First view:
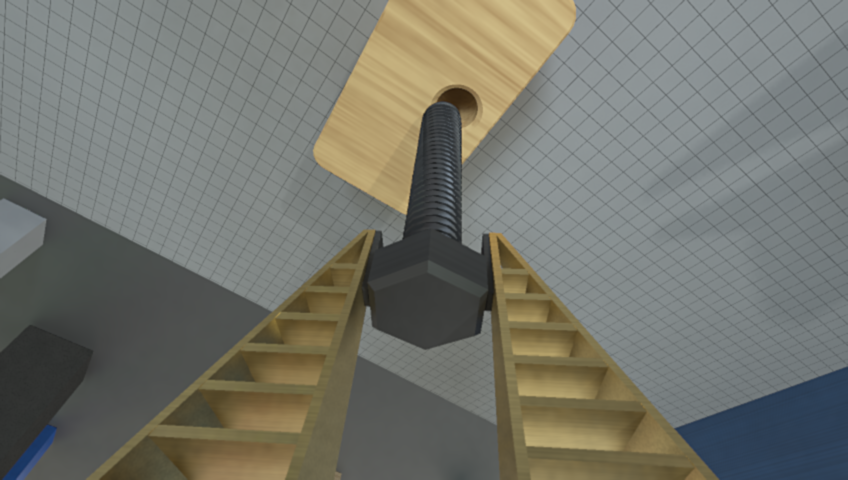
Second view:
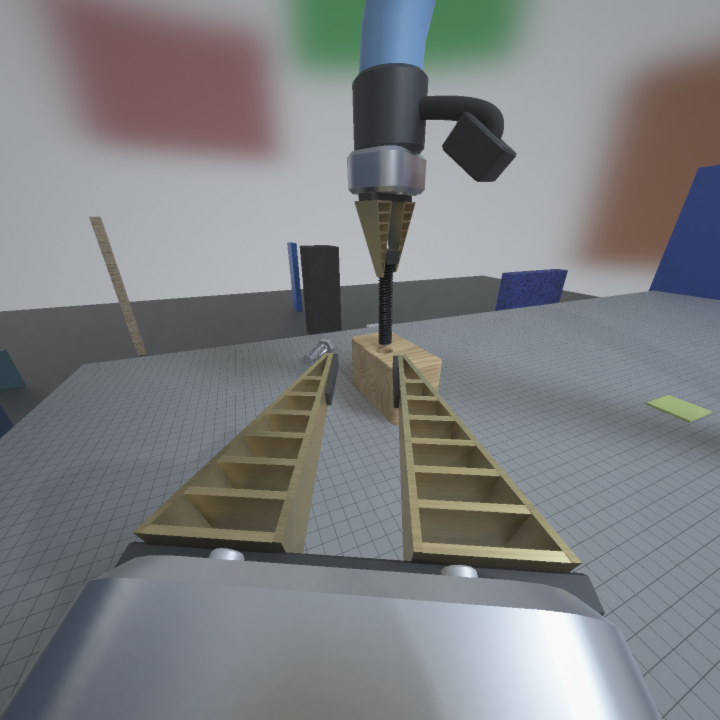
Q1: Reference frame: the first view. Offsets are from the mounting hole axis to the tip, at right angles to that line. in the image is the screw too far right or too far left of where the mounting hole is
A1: too far left

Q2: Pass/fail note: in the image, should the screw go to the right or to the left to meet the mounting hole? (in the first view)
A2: To the right

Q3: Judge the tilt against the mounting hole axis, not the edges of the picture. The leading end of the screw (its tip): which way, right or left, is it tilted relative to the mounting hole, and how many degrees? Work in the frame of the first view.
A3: Left, 2°

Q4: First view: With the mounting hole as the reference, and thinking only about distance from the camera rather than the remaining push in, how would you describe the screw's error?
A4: Further from the camera than the target
